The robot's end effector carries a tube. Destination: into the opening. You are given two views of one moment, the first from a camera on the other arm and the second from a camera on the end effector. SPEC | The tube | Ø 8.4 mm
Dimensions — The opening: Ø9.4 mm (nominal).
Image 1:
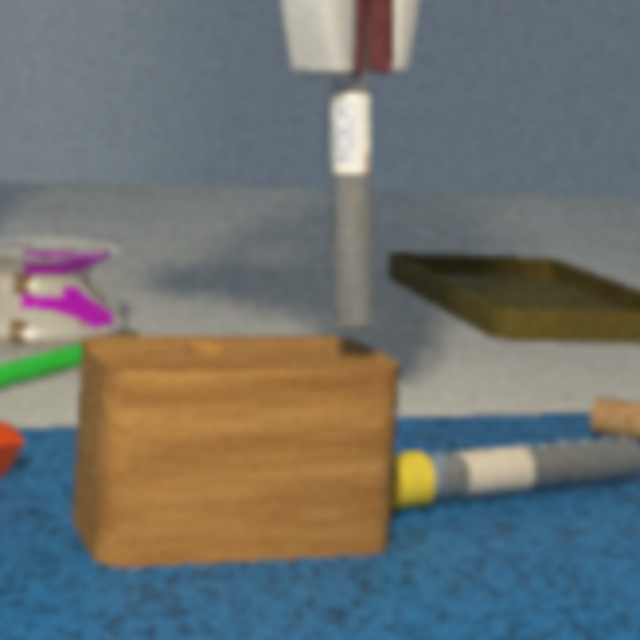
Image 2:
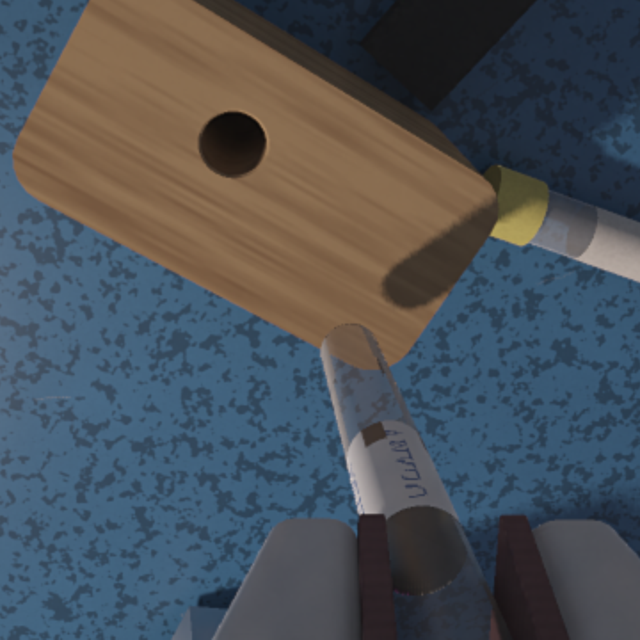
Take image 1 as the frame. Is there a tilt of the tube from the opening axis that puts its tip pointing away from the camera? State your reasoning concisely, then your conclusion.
If it were straight, the tube would be seen about 80° from end-on
It's seen about 86° from end-on
Its back end leans 86 - 80 = 6° away from the camera, so its tip points toward the camera
Answer: No
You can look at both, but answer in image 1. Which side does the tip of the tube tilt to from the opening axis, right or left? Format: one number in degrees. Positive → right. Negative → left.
5
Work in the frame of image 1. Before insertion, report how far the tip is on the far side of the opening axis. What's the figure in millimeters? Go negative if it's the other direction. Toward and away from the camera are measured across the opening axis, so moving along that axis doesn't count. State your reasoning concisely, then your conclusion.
Image 1: tip at (355, 327), opening at (205, 348)
Image 2: tip at (349, 348), opening at (233, 144)
Let g be the gap along the axis, d the offset away from image 1's camera, and s the offset to the right in image 1
s ≈ 32.5 mm
In image 1 it looks 6.3 mm out along the axis: 0.98 g + 0.19 d - 0.01 s = 6.3
In image 2 it looks 25.9 mm out along the axis: 0.23 g - 0.76 d + 0.61 s = 25.9
Solving: g = 7.8 mm, d = -5.6 mm
Answer: -5.6
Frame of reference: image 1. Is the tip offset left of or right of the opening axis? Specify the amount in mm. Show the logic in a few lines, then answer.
Tip at (355, 327), opening at (205, 348)
Gap along the axis ≈ 7.8 mm
Pushed straight in, it lands at (352, 363)
Its miss has a component of 147.7 px right
Scale that way ≈ 4.54 px/mm
Offset = 147.7 / 4.54 = 32.5 mm
Answer: Right, 32.5 mm
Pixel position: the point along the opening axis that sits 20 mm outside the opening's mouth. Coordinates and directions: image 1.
(211, 258)
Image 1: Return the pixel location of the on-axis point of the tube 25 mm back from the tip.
(352, 211)
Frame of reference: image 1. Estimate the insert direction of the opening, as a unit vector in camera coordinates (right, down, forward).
[-0.06, 1.00, 0.05]
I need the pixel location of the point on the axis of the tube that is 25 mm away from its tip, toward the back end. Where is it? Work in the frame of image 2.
(374, 423)
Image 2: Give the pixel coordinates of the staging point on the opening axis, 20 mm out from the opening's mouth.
(226, 181)
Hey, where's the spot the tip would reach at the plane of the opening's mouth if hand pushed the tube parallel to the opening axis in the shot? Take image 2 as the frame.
(344, 325)
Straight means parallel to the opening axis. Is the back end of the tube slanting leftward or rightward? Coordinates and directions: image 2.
It slants rightward.
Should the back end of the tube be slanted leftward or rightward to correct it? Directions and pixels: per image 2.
It should be slanted leftward.
